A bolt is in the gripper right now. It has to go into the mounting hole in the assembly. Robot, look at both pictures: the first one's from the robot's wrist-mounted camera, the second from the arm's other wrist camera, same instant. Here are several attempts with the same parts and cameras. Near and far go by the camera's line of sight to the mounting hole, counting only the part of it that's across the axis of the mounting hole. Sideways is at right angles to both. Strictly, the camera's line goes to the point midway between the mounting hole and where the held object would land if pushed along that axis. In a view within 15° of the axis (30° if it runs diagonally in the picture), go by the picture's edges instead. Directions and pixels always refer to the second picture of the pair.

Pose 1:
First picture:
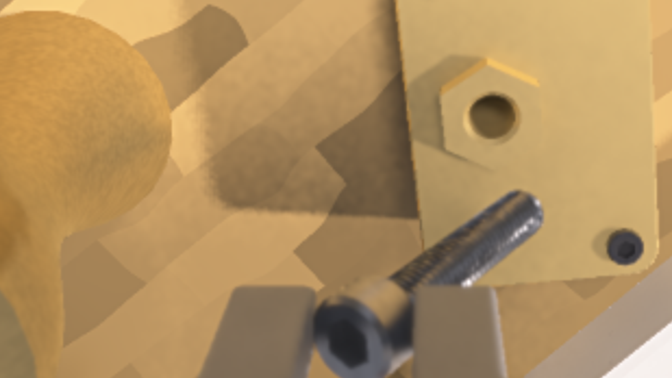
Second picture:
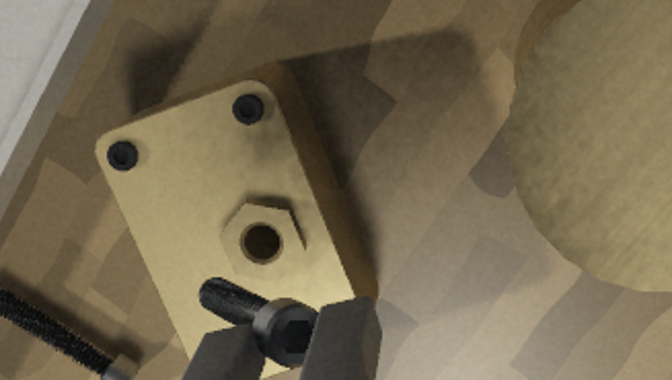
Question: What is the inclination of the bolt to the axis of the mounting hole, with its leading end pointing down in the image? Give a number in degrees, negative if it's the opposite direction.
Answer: 6
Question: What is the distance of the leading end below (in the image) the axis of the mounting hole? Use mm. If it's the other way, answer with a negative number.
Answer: 0.0
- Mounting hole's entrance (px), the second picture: (261, 243)
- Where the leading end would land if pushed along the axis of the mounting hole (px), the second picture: (250, 243)
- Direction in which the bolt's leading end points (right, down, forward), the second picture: [-0.48, -0.13, 0.86]

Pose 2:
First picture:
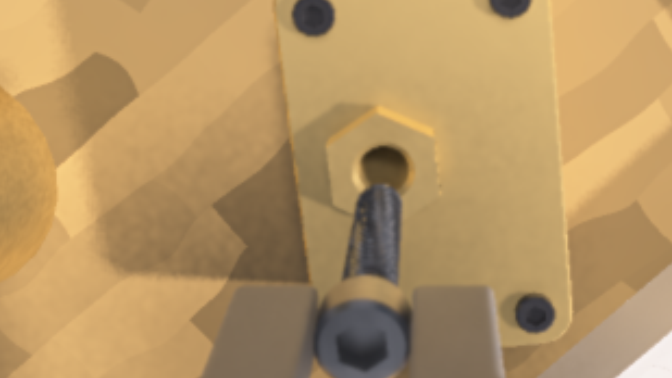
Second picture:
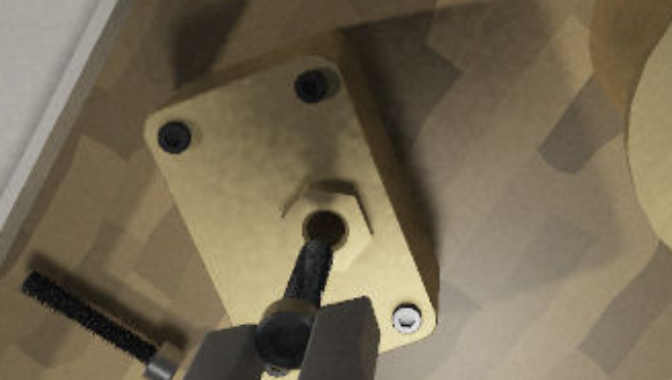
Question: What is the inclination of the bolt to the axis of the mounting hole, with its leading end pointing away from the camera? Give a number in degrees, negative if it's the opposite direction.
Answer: 0
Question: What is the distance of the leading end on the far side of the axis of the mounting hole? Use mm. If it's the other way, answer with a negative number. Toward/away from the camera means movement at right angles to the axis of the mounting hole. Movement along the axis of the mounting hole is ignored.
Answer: 0.0
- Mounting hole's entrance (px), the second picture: (325, 230)
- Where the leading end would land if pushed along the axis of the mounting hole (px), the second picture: (325, 230)
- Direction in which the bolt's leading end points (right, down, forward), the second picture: [0.02, -0.34, 0.94]

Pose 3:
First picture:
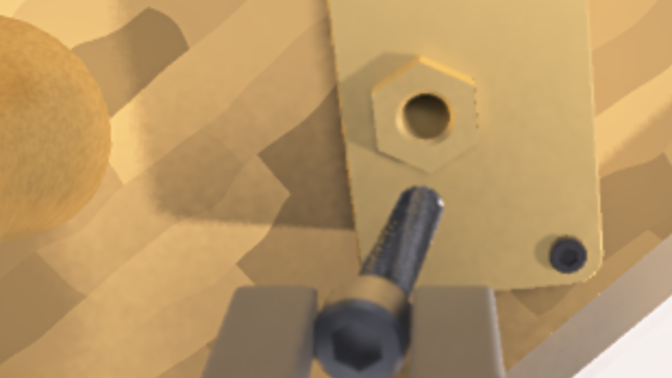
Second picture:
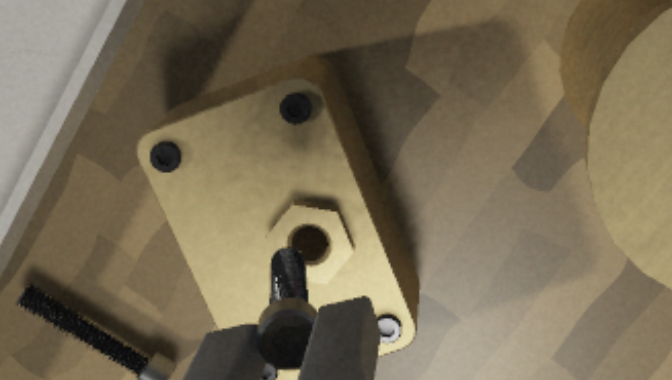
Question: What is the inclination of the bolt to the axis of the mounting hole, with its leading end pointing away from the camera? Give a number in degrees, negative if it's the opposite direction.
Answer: 4
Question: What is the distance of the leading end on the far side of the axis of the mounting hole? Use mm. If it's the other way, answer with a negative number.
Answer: -3.6
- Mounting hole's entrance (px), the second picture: (309, 245)
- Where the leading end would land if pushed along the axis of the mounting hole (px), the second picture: (304, 223)
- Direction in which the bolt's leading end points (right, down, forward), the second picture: [-0.13, -0.30, 0.95]

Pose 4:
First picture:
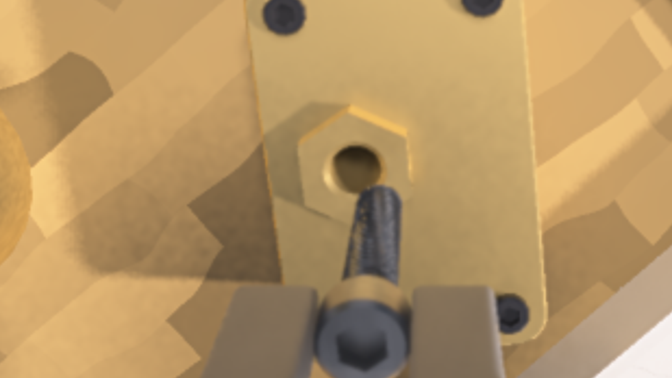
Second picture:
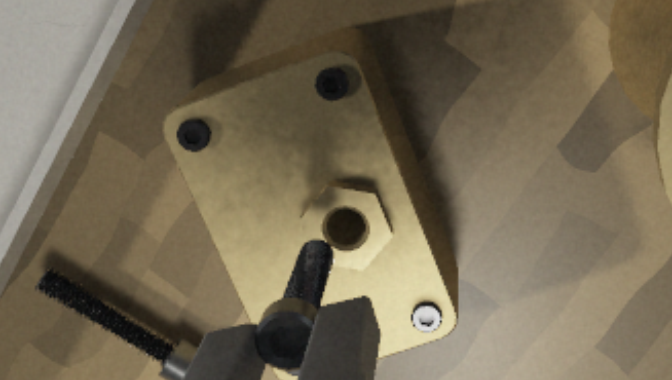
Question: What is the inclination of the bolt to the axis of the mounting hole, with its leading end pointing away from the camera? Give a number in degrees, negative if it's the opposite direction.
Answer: 0
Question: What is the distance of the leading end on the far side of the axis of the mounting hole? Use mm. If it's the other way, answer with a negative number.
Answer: 1.8
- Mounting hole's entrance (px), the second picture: (345, 228)
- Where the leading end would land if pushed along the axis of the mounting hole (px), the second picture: (325, 232)
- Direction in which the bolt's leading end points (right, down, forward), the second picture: [0.02, -0.34, 0.94]
